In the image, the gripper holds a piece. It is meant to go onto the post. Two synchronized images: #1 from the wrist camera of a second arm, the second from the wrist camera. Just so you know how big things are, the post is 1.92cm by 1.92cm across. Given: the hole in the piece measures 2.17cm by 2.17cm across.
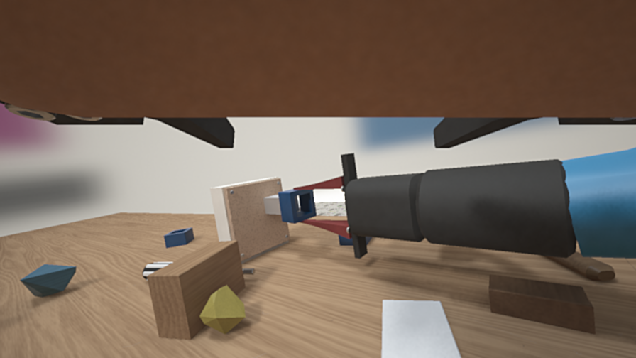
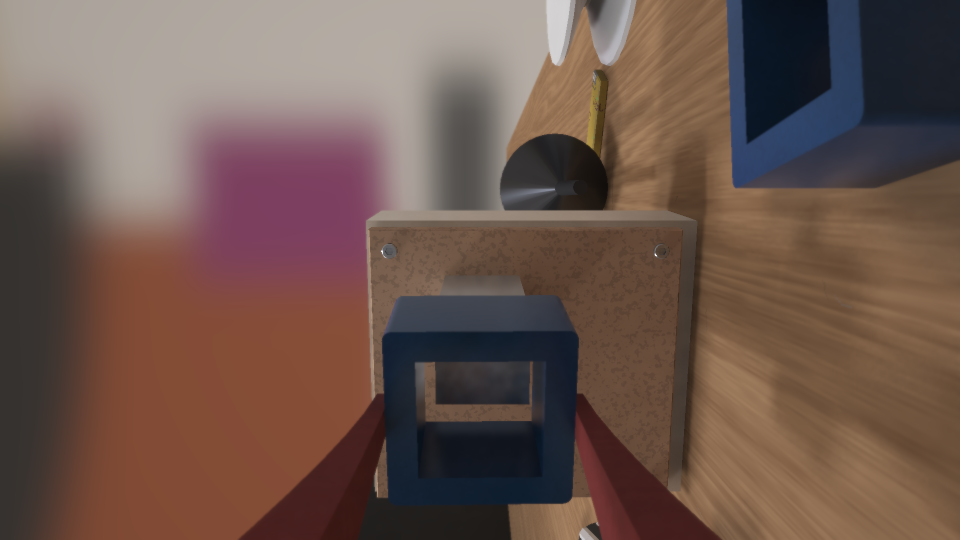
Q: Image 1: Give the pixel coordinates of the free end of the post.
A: (292, 204)

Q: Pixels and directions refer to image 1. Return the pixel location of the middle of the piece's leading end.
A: (291, 204)

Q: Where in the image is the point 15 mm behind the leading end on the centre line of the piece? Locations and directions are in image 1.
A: (300, 204)

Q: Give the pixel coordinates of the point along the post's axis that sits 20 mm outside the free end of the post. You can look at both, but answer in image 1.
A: (305, 204)

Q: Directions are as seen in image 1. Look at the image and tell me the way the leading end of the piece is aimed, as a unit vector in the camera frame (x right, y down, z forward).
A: [-0.70, 0.04, 0.71]

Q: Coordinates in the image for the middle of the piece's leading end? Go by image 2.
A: (478, 372)

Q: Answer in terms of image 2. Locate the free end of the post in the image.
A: (482, 359)

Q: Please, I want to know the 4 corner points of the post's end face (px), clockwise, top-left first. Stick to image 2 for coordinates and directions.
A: (434, 313), (530, 313), (529, 404), (435, 404)

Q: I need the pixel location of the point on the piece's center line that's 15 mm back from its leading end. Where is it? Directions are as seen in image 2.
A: (480, 406)

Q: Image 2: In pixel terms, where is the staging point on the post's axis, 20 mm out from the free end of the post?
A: (483, 397)

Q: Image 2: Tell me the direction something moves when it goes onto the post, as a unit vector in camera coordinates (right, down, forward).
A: [0.00, -0.19, 0.98]

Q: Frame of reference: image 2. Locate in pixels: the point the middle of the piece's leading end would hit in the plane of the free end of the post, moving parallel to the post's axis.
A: (478, 369)

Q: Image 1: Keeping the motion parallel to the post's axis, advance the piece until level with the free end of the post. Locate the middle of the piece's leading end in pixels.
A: (290, 204)

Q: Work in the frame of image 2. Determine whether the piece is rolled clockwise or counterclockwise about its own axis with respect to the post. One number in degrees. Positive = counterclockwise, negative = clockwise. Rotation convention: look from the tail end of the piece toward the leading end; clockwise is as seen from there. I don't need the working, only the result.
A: 0.0

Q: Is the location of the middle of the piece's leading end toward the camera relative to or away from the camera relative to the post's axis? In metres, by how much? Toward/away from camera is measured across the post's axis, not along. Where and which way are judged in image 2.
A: 0.0021 m away

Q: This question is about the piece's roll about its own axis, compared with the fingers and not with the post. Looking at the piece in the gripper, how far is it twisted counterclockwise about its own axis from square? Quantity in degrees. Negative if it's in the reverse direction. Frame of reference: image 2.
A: 0.0

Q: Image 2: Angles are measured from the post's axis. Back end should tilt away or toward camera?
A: toward

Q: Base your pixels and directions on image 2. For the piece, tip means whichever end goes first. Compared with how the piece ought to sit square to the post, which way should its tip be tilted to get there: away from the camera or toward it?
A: Away from the camera

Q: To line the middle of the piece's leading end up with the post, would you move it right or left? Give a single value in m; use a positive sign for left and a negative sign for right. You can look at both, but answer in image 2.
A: -0.0008
